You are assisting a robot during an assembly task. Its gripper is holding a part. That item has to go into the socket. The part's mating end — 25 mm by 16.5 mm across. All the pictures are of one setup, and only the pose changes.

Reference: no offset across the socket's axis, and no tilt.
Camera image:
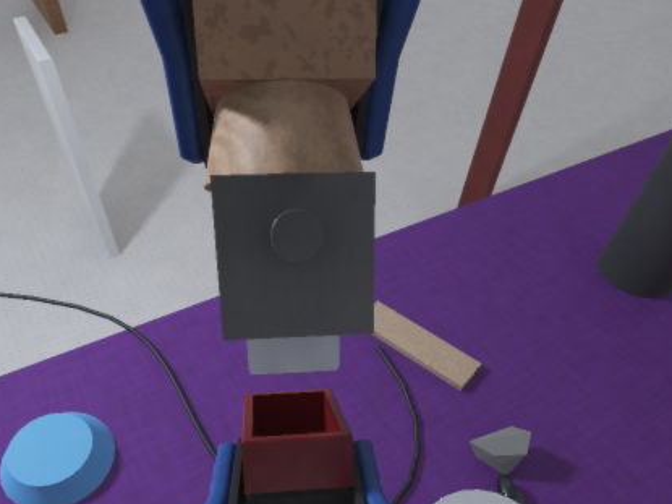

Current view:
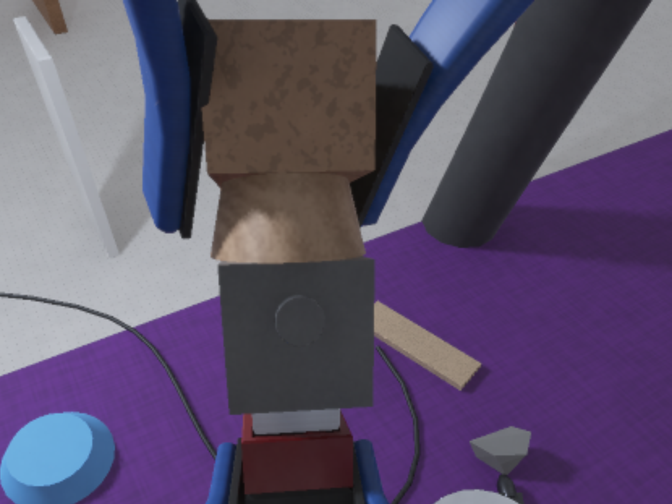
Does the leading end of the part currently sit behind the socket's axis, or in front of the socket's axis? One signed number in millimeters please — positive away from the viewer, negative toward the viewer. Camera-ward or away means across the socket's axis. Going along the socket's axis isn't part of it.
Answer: 0.1
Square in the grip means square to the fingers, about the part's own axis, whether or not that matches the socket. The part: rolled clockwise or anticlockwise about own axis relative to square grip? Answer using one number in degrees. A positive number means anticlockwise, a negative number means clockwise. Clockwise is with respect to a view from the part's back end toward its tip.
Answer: -22.5
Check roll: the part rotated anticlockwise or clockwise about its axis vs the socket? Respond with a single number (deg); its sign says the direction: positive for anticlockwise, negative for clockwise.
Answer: 0.0
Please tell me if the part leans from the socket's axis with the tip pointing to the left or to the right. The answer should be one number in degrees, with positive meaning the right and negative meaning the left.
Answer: 0.0
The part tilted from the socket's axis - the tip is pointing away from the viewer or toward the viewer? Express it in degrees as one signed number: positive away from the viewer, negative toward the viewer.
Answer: 0.0
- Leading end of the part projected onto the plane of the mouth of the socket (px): (292, 411)
